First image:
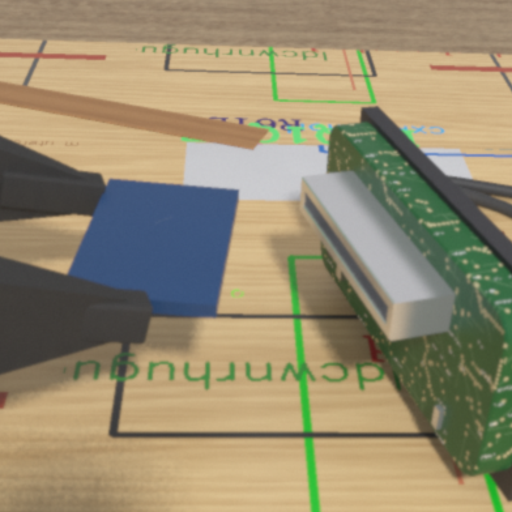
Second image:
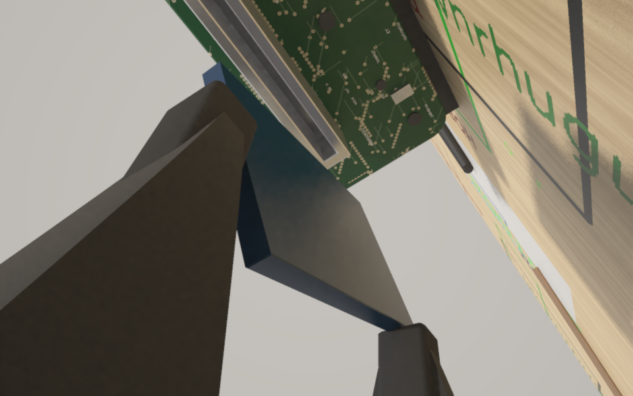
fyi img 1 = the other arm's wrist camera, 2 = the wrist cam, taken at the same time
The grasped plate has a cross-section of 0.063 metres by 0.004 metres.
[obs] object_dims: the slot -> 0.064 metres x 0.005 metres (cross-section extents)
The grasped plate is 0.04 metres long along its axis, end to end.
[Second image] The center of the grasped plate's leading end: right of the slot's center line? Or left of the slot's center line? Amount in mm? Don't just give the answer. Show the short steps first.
Leading end at (300, 153), slot at (269, 77)
Gap along the axis ≈ 29.8 mm
Pushed straight in, it lands at (291, 104)
Its miss has a component of 18.4 px right
Scale that way ≈ 3.51 px/mm
Offset = 18.4 / 3.51 = 5.2 mm
Answer: Right, 5.2 mm
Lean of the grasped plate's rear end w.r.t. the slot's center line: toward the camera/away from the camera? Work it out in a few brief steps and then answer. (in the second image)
If it were straight, the grasped plate would be seen about 29° from end-on
It's seen about 49° from end-on
Its rear end leans 49 - 29 = 20° away from the camera, so its leading end points toward the camera
Answer: Away
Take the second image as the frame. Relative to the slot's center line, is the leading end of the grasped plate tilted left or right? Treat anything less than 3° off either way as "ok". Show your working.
Leading end at (300, 153)
30 mm back along its center line: (340, 263)
If it were straight, that would be at (313, 234)
The difference has a component of 25.5 px right
At about 5.35 px/mm, that's 25.5 / 5.35 = 4.8 mm
Its rear end leans asin(4.8 / 30) = 9° that way, so its leading end points left
Answer: Left
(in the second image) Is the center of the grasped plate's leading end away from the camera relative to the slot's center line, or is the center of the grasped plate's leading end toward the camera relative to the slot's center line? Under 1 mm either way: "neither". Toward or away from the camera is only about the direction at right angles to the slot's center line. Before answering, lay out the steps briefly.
The second image: leading end at (300, 153), slot at (269, 77)
The first image: leading end at (228, 248), slot at (341, 251)
Let g be the gap along the axis, d the offset away from the second image's camera, and s the offset to the right in the second image
s ≈ 5.2 mm
In the second image it looks 17.4 mm out along the axis: 0.32 g + 0.94 d - 0.06 s = 17.4
In the first image it looks 31.0 mm out along the axis: 0.94 g + 0.16 d + 0.31 s = 31.0
Solving: g = 29.8 mm, d = 8.7 mm
Answer: Away
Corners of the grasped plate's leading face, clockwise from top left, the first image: (239, 189), (238, 201), (216, 318), (216, 305)
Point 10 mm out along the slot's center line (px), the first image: (307, 256)
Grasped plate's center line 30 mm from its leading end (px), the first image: (121, 239)
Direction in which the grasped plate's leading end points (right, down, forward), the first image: [1.00, 0.08, 0.01]
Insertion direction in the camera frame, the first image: [0.95, -0.16, 0.28]
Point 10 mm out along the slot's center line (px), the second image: (270, 90)
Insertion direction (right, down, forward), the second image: [-0.11, -0.58, 0.81]
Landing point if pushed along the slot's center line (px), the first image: (328, 235)
